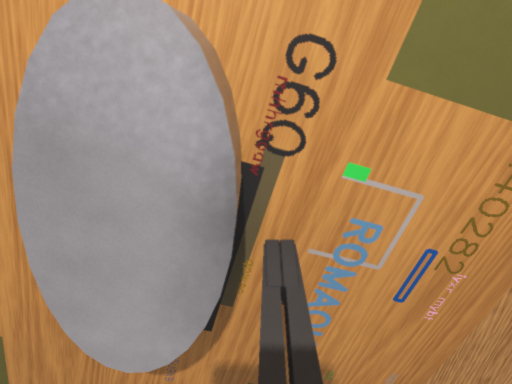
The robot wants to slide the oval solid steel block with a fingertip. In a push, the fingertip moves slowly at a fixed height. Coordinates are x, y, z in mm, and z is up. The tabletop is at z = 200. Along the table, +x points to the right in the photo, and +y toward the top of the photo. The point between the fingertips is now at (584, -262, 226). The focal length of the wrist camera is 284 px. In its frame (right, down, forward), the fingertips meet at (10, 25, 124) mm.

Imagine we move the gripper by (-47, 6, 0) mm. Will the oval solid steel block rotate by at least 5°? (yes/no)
no

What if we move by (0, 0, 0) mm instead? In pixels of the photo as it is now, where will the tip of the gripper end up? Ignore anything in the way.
(279, 249)
